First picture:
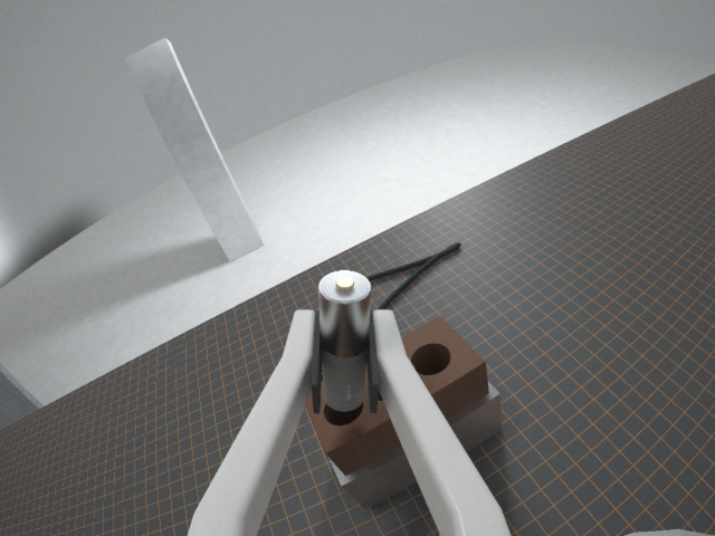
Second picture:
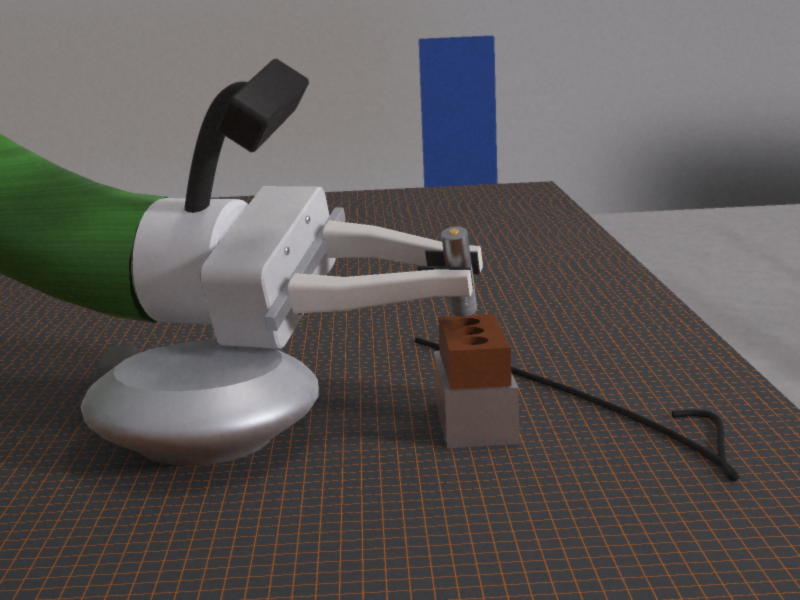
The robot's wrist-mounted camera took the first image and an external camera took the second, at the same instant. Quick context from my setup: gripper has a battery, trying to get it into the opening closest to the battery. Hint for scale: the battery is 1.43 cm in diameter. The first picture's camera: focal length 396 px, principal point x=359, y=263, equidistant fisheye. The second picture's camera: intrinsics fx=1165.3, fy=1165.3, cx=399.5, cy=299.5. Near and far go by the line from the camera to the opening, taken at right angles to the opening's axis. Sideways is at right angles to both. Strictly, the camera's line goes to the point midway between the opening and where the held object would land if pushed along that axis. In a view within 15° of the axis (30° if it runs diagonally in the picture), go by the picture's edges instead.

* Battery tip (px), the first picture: x=344, y=395
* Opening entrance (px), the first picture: x=343, y=407
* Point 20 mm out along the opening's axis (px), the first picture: x=323, y=376
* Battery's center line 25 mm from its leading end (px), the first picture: x=344, y=348
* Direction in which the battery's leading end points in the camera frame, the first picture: [-0.03, 0.82, 0.58]
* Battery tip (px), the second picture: x=464, y=310
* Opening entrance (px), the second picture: x=466, y=321
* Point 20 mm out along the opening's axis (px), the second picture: x=465, y=286
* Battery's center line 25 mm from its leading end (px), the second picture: x=459, y=272
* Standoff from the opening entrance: 7.5 mm
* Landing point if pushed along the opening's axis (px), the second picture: x=464, y=322
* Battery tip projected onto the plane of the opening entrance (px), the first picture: x=350, y=406
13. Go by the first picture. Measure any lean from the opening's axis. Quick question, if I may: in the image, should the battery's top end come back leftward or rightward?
It should come back 17° leftward.
